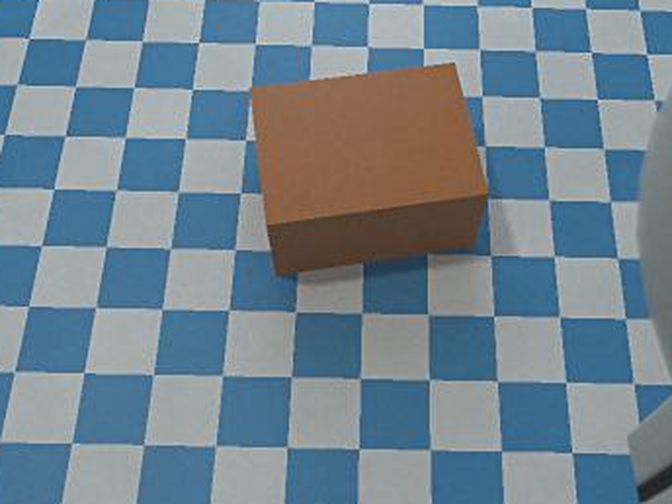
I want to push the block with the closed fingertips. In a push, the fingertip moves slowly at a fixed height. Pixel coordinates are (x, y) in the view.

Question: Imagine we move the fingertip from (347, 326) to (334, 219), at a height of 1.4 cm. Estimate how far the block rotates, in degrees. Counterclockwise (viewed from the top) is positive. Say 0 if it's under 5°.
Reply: -16
